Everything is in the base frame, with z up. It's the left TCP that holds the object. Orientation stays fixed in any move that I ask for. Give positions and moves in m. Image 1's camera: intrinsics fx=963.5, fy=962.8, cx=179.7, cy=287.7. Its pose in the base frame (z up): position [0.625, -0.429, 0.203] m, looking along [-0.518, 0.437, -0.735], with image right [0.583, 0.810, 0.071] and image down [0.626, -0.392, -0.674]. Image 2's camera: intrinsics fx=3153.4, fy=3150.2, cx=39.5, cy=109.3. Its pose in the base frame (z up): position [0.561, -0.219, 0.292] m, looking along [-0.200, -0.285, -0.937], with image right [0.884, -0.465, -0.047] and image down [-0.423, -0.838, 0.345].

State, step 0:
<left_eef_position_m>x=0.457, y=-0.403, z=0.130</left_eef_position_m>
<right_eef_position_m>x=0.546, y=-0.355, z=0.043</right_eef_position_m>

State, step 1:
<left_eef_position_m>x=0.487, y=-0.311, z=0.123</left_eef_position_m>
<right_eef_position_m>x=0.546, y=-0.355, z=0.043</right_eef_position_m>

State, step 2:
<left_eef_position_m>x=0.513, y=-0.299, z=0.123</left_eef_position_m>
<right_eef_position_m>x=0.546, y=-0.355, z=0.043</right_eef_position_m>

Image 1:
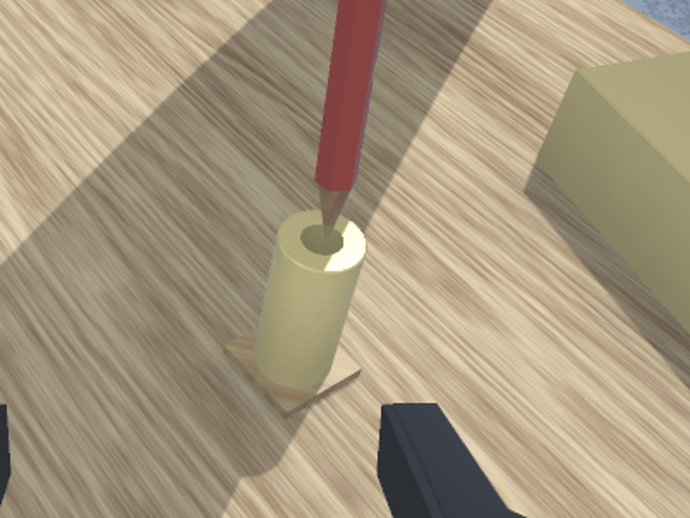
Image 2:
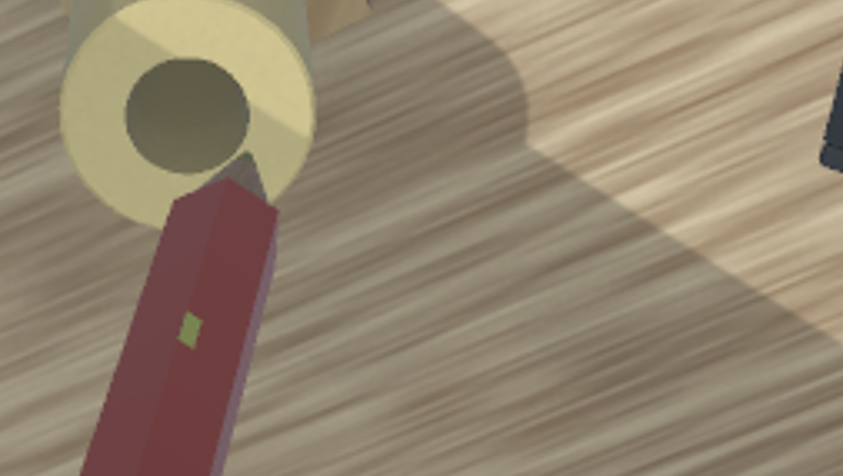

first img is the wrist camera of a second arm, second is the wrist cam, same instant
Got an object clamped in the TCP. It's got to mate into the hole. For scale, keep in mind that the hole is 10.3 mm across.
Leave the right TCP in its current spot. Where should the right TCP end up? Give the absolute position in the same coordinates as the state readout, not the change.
x=0.546, y=-0.355, z=0.043
